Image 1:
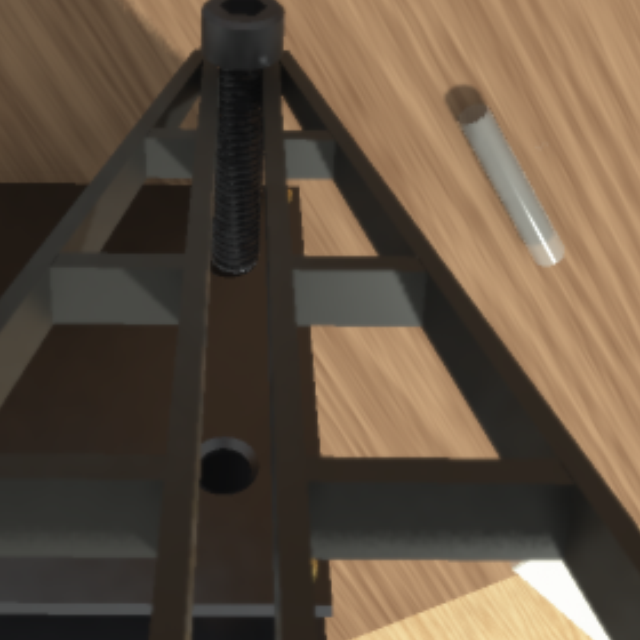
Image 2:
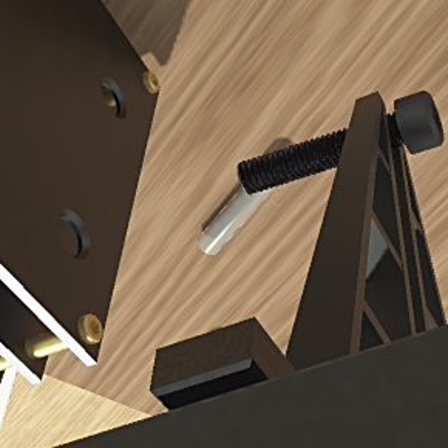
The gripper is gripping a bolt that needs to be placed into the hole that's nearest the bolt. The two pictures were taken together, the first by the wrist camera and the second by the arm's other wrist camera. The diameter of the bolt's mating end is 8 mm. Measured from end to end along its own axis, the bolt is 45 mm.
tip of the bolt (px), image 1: [235, 257]
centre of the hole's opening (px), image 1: [223, 465]
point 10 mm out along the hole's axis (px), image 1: [224, 420]
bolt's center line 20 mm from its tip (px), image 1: [238, 152]
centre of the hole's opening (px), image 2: [74, 234]
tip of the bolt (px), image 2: [244, 178]
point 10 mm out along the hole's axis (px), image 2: [111, 221]
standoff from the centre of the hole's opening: 44 mm
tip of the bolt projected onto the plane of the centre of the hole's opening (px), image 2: [77, 239]
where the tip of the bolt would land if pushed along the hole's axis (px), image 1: [232, 465]

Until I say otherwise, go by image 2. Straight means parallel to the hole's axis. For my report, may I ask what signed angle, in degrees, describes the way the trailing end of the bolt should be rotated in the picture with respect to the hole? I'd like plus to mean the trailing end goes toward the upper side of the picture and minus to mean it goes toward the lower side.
+1.9°

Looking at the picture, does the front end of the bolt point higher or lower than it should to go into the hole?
higher

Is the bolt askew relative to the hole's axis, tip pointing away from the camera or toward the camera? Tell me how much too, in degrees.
1.1° away

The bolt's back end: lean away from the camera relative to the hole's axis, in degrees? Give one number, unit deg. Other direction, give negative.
-1.1

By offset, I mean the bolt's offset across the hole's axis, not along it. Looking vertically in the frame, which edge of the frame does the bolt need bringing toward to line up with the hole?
The top edge

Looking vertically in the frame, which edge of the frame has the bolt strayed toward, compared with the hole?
The bottom edge

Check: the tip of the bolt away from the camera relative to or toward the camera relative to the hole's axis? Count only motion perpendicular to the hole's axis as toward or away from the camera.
away

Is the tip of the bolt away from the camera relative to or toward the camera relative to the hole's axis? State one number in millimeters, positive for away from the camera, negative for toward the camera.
1
